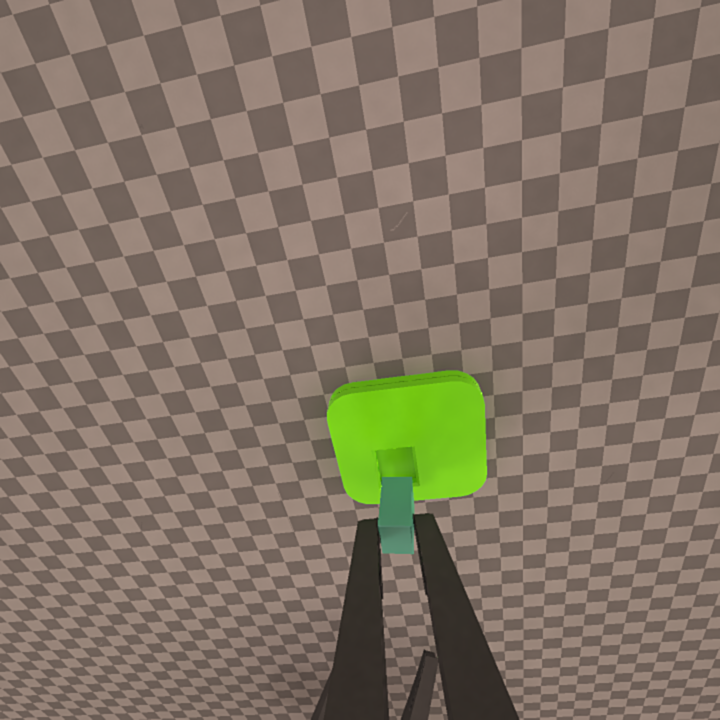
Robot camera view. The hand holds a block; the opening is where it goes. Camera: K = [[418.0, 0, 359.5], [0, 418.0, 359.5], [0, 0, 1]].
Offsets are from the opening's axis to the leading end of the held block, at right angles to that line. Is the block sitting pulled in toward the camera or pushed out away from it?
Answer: Pushed out away from the camera, 4 mm.

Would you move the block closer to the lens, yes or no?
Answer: Yes

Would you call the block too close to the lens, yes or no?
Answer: No

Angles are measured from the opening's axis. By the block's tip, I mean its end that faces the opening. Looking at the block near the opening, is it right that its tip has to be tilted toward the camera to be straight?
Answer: No

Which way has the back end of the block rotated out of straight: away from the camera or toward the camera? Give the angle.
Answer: Away from the camera, 4°

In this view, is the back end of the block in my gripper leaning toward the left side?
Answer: Yes

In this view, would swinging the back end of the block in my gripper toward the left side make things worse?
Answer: Yes
